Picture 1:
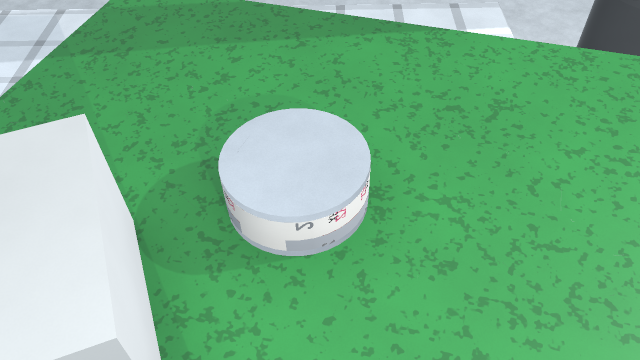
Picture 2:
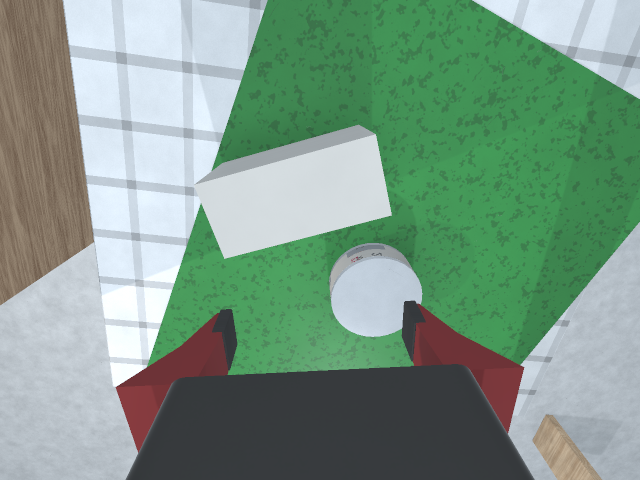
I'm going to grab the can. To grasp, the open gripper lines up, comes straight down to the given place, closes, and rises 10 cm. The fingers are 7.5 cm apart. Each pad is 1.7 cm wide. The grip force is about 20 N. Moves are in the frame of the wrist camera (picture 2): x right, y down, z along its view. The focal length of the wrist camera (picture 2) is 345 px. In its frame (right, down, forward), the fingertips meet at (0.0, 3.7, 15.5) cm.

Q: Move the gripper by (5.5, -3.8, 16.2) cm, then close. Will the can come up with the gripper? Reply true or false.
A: false

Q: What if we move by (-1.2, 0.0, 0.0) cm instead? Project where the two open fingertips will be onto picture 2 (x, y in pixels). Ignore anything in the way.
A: (207, 326) and (374, 319)

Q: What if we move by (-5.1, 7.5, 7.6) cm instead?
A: (186, 410) and (299, 405)

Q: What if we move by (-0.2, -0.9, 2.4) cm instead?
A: (242, 298) and (386, 292)

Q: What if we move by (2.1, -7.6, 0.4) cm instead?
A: (284, 159) and (446, 153)

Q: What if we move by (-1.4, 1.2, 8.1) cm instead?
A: (244, 315) and (353, 309)

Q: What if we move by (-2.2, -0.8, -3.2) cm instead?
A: (150, 327) and (360, 317)

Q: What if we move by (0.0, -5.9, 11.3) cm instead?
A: (271, 213) and (367, 209)

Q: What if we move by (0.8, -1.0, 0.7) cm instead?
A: (256, 301) and (416, 294)
